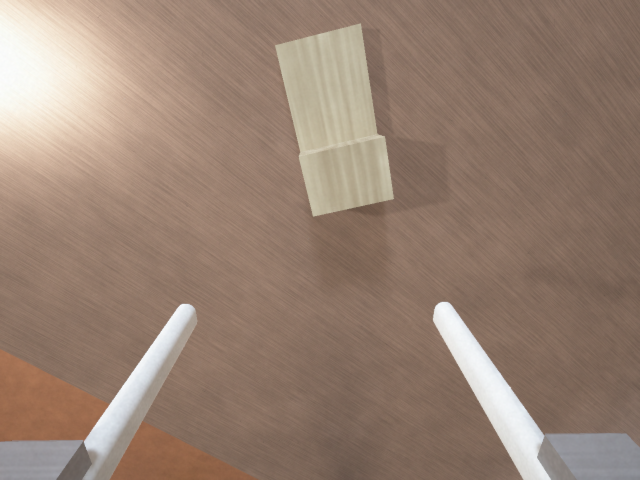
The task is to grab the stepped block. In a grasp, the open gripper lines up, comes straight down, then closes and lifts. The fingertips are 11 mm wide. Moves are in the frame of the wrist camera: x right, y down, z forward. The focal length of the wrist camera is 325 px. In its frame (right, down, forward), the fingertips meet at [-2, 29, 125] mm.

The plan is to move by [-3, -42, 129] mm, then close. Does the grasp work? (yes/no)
no

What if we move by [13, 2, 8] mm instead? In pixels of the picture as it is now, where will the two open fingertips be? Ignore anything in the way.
[235, 315] and [458, 313]
